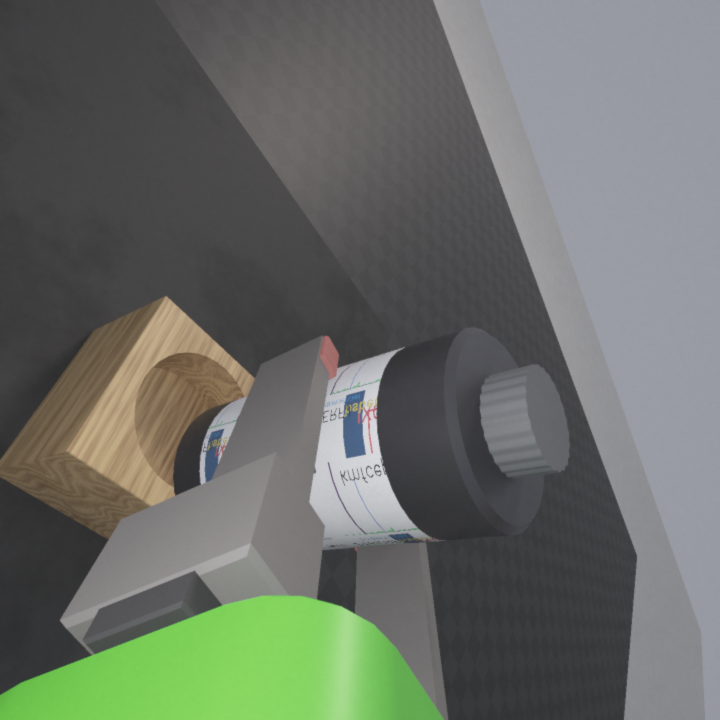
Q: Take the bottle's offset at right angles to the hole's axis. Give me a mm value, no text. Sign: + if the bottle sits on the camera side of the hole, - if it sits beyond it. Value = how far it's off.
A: 19
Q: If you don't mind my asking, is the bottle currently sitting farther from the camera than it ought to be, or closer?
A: closer
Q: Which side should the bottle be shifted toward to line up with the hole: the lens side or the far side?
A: the far side
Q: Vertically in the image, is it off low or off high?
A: Low
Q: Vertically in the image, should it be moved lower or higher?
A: Higher
